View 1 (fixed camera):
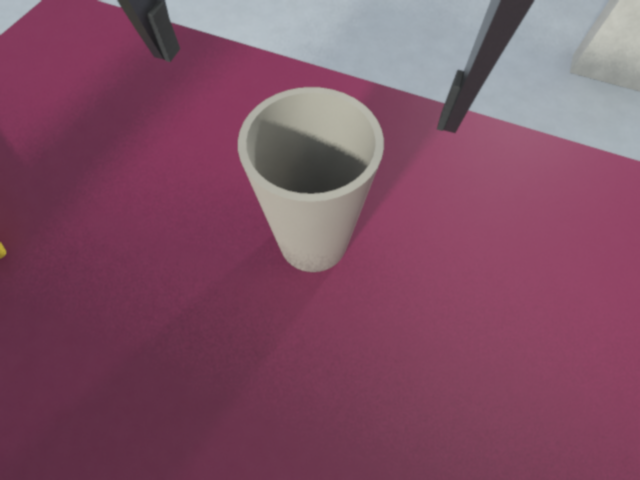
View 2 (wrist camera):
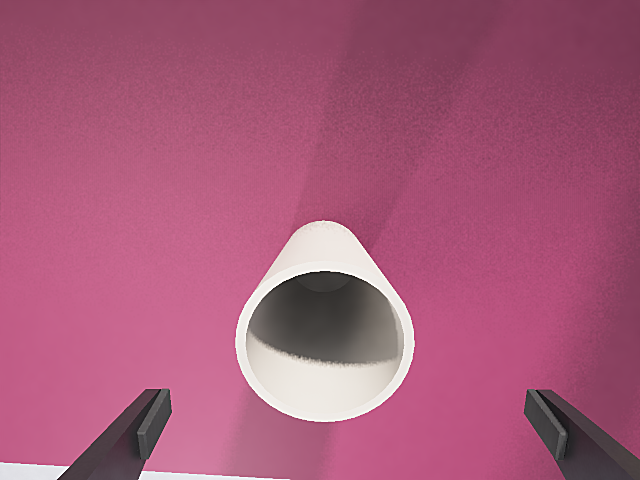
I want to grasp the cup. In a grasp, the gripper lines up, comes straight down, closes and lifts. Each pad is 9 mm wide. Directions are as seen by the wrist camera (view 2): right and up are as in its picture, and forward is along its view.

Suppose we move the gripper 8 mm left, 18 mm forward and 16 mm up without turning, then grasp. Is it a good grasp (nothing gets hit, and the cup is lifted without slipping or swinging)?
Yes

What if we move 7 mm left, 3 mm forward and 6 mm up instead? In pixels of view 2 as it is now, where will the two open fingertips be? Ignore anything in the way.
[152, 377] and [499, 377]

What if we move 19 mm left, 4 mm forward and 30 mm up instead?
[116, 300] and [460, 301]
